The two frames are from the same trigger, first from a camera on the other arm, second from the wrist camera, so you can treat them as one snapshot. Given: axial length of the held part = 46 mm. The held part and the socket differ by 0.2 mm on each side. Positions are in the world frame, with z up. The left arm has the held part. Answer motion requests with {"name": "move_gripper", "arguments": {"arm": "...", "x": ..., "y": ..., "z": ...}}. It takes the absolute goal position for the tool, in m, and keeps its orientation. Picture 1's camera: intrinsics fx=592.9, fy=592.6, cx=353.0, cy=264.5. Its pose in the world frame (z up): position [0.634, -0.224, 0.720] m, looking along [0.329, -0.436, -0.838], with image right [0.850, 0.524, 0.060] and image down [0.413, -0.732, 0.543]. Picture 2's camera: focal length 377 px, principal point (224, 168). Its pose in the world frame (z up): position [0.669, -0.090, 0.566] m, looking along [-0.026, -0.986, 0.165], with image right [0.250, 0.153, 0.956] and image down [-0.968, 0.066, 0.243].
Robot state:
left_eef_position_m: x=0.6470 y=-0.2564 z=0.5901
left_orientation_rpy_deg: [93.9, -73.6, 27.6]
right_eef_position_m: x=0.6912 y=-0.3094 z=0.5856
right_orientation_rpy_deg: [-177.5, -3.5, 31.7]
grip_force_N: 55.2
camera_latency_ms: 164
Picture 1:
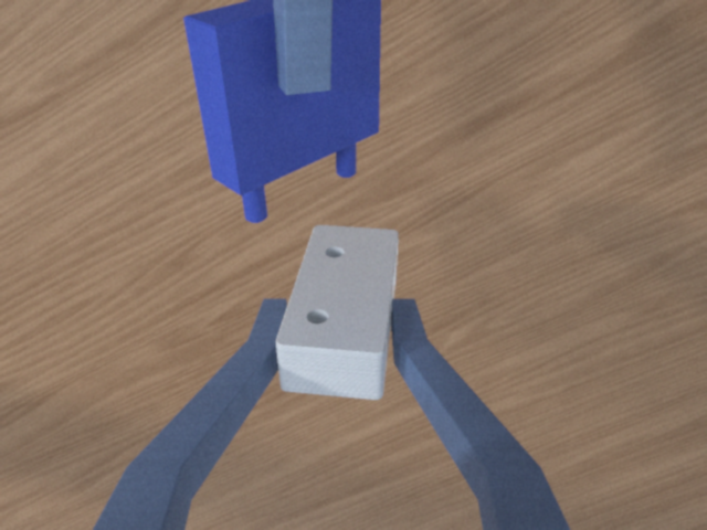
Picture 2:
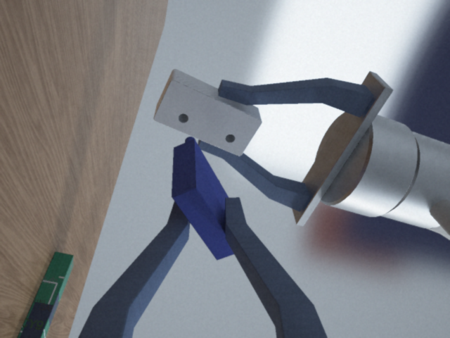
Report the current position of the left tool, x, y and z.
x=0.6470 y=-0.2564 z=0.5901

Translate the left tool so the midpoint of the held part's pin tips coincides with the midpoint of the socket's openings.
{"name": "move_gripper", "arguments": {"arm": "left", "x": 0.6654, "y": -0.2766, "z": 0.5898}}

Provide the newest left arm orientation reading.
[93.9, -73.6, 27.6]
